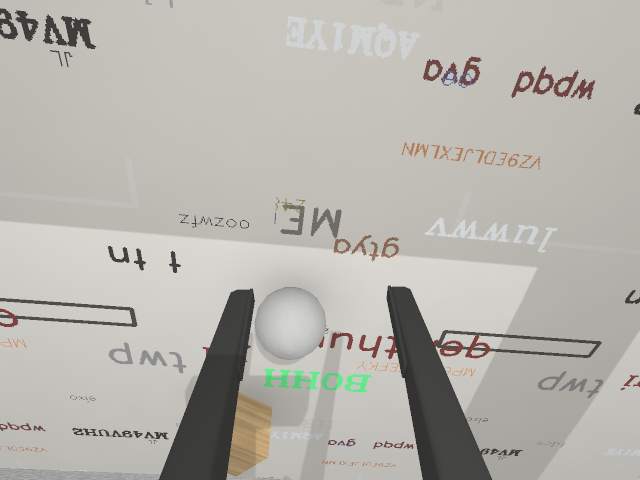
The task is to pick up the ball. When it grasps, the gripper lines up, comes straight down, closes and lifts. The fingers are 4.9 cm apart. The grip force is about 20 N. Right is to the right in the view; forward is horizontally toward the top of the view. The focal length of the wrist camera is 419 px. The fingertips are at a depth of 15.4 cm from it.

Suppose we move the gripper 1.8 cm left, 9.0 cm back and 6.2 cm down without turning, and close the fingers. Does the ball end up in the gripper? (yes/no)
yes

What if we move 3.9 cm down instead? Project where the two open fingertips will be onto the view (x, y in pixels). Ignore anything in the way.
[264, 231] and [374, 229]

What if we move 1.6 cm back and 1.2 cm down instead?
[260, 302] and [378, 300]
